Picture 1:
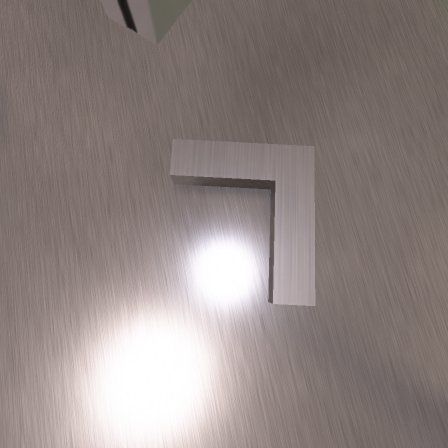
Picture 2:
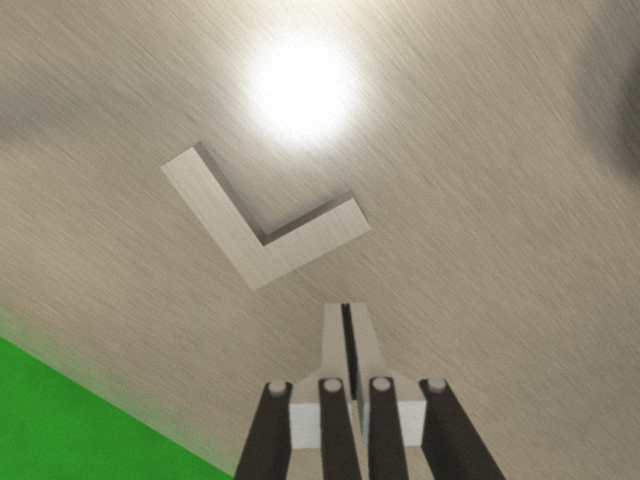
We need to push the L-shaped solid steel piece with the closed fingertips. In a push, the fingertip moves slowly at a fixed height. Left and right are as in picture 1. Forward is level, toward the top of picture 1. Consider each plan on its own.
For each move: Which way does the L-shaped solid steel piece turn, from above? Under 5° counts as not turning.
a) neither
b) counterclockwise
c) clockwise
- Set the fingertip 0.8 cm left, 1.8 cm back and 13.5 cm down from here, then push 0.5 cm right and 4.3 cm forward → c
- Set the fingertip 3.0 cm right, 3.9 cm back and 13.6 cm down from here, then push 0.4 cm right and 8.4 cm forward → c
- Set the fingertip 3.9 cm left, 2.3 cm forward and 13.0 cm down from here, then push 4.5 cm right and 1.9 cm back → a
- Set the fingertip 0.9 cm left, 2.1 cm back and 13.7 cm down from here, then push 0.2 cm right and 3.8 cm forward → c
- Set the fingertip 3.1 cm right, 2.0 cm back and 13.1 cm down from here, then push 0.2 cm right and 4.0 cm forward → c
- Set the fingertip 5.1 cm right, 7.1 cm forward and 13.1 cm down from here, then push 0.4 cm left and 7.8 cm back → a
